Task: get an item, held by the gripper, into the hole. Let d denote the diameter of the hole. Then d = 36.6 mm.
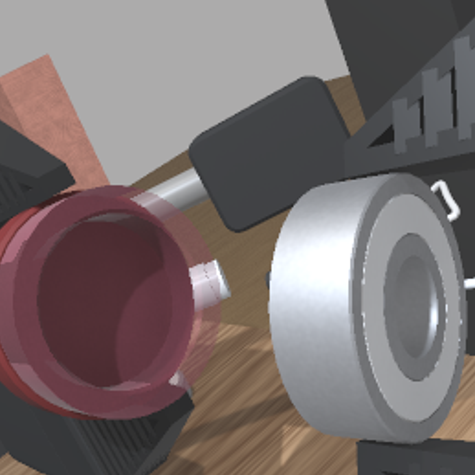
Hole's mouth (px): (124, 301)
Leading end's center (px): (339, 309)
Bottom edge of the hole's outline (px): (130, 390)
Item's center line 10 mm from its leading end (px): (408, 307)
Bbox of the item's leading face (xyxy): [269, 185, 395, 435]
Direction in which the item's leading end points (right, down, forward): [-0.69, 0.04, 0.72]
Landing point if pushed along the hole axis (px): (158, 317)
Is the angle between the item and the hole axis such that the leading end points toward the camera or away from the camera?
Toward
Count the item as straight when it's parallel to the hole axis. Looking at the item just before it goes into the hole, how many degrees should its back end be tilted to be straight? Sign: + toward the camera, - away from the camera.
+17°
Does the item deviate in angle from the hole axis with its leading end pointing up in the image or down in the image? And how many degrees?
Up, 1 degree
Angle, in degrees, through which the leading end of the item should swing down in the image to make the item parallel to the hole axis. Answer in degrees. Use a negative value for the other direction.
1
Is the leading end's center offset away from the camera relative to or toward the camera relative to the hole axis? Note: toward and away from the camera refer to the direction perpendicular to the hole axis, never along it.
Away
